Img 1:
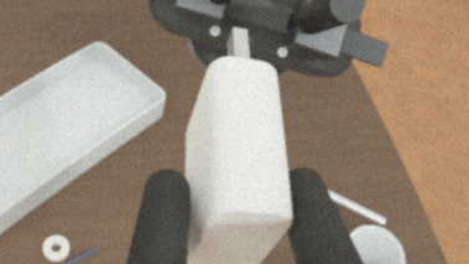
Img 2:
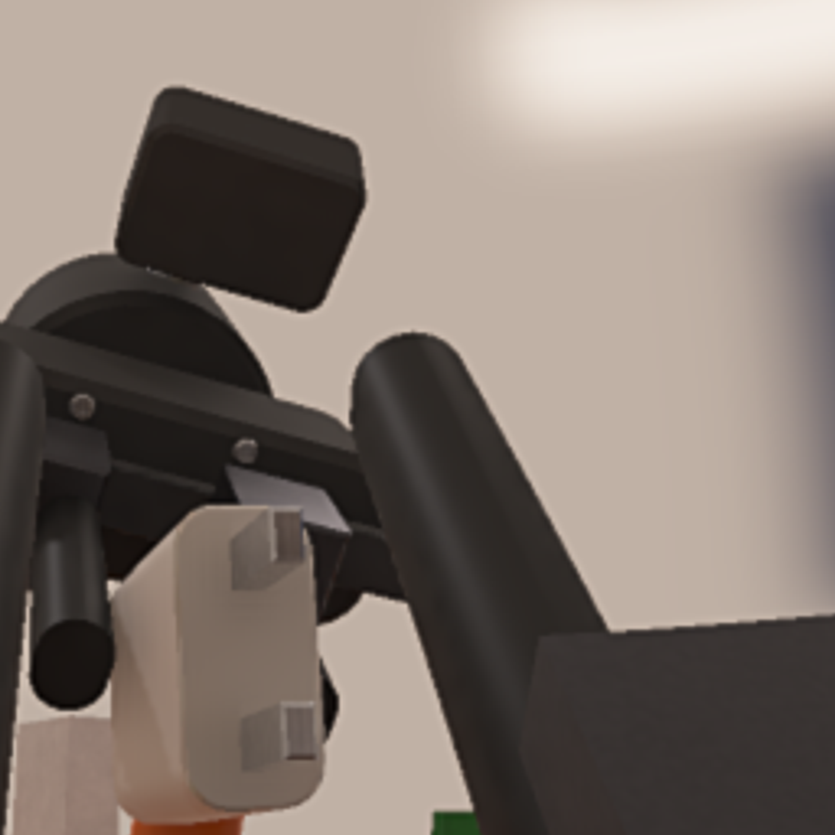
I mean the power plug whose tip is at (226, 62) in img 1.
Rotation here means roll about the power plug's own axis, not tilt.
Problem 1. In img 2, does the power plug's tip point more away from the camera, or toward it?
toward

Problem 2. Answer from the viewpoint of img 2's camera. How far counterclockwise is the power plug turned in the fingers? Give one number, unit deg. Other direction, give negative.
14
